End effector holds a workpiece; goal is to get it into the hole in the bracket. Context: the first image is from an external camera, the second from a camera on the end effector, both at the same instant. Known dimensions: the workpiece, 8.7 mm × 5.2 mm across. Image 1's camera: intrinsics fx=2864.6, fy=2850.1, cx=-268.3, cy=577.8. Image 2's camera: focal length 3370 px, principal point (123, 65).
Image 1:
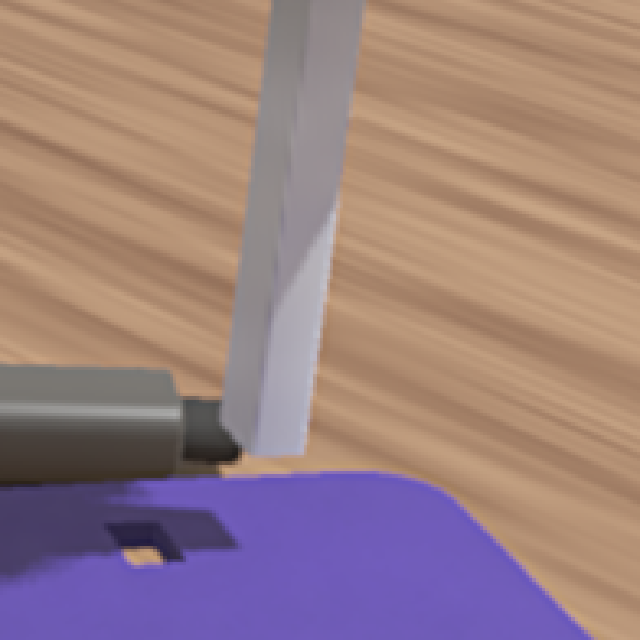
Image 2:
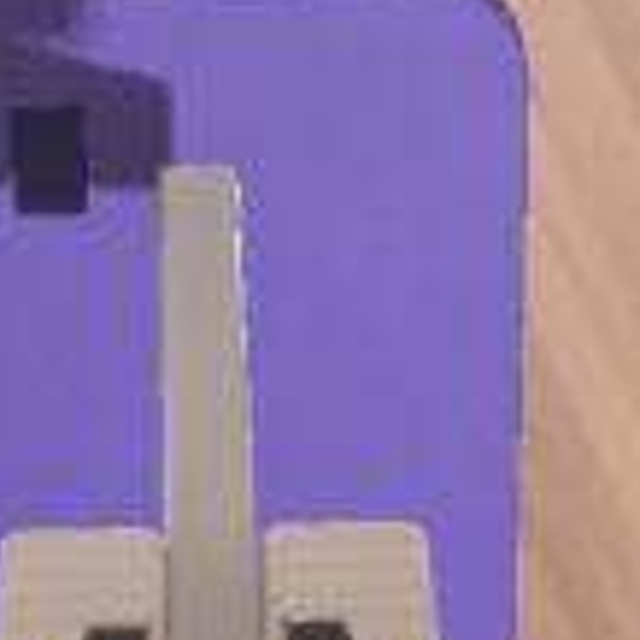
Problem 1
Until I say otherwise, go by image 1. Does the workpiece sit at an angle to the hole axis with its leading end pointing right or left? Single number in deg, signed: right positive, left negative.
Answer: 0.0
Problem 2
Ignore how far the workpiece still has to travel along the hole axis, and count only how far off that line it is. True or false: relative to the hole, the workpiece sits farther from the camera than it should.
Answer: True
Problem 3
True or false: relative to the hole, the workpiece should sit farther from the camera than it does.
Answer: False
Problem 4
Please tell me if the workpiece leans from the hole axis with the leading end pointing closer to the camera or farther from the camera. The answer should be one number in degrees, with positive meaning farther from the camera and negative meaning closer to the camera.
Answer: 0.0
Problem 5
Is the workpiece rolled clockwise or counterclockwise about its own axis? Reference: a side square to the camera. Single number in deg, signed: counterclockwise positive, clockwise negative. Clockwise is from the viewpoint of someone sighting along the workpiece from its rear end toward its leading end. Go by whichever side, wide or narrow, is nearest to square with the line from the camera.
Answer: 23.6
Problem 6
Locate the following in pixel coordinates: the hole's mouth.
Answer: (144, 542)
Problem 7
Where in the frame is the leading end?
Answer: (260, 436)
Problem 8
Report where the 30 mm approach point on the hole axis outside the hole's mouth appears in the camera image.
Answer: (178, 242)
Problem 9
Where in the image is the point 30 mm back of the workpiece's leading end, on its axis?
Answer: (301, 128)
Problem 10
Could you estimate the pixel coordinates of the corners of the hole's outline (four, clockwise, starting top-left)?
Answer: (102, 523), (157, 520), (188, 561), (132, 565)
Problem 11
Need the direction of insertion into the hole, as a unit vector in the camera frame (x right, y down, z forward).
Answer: [-0.04, 0.89, 0.45]
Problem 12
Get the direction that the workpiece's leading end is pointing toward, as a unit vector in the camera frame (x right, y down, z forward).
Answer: [-0.04, 0.89, 0.45]
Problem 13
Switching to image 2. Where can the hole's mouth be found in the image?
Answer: (48, 161)
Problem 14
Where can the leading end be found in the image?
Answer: (198, 222)
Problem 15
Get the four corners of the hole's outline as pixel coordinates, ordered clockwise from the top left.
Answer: (7, 106), (84, 104), (89, 214), (13, 217)
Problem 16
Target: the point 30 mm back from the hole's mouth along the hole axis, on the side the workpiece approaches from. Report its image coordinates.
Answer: (39, 394)
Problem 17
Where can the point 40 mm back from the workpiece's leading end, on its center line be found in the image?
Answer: (212, 573)
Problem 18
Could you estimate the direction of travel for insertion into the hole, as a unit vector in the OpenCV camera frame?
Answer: [0.00, -0.46, 0.89]
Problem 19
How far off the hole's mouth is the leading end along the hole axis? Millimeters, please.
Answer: 10.1 mm
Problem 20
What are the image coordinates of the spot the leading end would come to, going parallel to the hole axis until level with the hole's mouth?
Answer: (195, 150)
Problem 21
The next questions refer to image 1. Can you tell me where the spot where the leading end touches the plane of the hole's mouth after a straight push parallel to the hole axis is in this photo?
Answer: (248, 533)
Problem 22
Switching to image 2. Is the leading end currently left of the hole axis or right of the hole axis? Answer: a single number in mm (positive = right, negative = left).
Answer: 10.5
